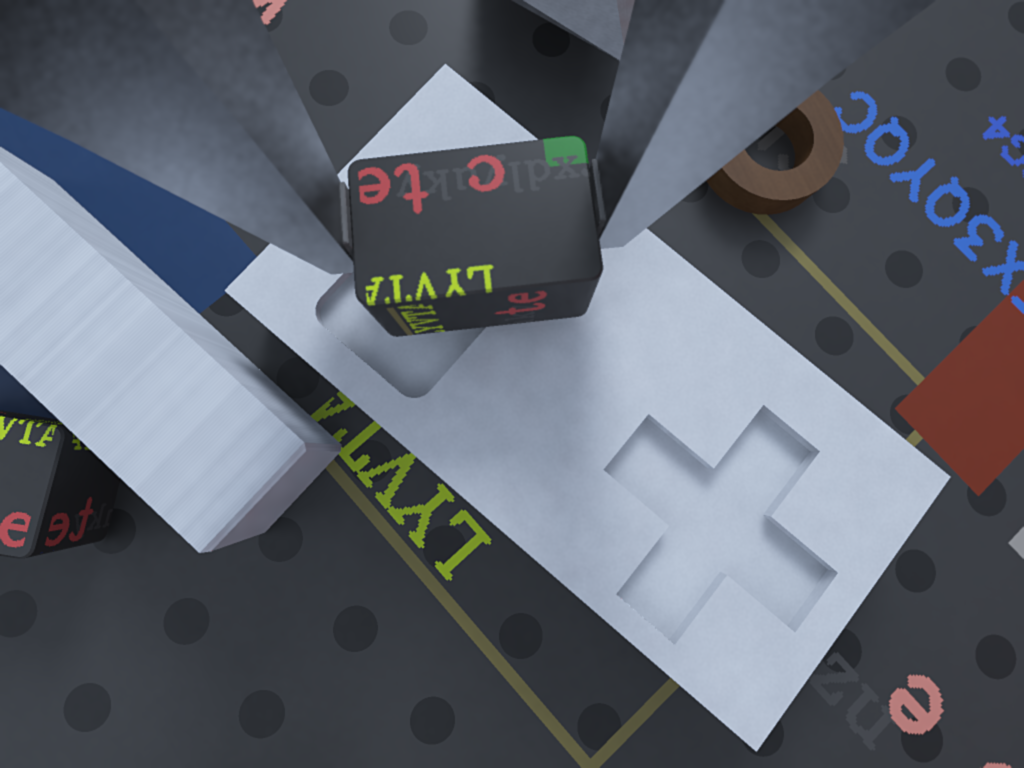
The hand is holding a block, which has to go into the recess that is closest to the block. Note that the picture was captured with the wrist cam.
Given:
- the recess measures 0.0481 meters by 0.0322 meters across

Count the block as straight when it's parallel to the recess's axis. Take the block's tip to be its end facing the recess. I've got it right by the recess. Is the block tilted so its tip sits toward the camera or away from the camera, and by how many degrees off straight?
Tip toward the camera, 2.9°
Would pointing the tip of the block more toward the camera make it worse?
Yes
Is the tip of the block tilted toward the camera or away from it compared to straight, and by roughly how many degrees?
Toward the camera, 2.9°
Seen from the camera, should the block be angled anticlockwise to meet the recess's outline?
Yes
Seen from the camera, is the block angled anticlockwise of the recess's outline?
No
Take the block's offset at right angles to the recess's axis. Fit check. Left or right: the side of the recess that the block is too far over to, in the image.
Right
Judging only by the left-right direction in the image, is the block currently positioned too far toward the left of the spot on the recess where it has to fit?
No
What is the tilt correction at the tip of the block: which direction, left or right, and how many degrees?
Left, 3.0°
